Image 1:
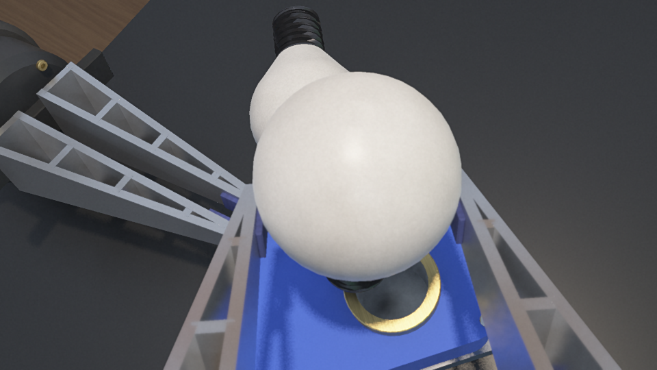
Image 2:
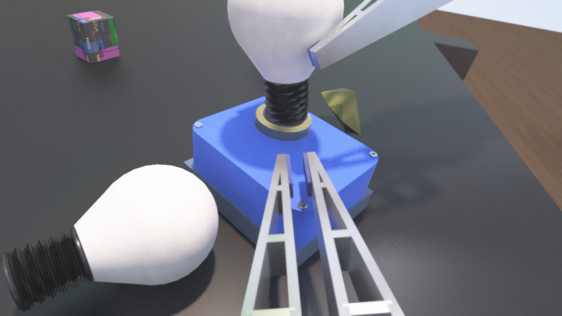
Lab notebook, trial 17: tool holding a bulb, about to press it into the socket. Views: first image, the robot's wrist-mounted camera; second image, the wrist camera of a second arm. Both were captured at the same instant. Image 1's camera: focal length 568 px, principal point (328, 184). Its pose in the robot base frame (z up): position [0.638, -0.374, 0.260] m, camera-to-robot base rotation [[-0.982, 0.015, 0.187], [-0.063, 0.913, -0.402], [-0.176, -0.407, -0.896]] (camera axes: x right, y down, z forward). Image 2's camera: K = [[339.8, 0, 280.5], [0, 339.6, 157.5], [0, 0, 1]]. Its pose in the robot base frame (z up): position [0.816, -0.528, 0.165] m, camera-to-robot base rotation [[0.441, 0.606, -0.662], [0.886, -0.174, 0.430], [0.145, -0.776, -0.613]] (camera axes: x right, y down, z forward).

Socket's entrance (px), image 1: (390, 282)
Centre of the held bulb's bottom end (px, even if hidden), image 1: (355, 261)
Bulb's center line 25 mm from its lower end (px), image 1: (355, 231)
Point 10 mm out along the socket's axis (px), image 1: (388, 275)
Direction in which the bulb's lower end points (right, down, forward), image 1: [0.03, 0.51, 0.86]
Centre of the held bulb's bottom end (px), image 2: (286, 116)
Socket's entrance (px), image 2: (283, 115)
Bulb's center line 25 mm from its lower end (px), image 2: (286, 76)
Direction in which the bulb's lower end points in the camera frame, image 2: [0.02, 0.83, 0.56]
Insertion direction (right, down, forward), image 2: [-0.15, 0.78, 0.61]
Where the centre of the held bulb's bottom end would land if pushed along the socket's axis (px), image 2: (284, 127)
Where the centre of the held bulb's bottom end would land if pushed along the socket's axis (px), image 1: (357, 266)
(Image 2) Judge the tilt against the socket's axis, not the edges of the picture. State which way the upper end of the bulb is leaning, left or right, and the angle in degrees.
Left, 10 degrees
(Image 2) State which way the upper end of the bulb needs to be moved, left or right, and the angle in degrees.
Right, 10 degrees
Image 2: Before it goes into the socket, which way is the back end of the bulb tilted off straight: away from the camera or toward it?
The back end is tilted 3° away from the camera.
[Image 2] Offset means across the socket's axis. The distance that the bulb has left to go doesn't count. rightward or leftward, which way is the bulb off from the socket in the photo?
rightward
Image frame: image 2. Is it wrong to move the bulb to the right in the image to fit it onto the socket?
Yes
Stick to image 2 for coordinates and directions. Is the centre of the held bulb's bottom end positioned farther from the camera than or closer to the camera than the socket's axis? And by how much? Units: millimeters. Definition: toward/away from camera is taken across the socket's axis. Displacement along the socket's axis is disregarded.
13.9 mm closer
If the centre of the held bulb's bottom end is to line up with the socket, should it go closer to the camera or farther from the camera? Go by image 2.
Farther
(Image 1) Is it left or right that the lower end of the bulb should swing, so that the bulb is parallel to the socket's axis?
Right
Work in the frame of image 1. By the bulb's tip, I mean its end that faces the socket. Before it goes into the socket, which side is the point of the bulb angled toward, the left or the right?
It's angled toward the left.
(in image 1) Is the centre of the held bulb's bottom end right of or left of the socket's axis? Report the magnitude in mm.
9.4 mm left
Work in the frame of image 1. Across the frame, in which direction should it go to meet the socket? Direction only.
right
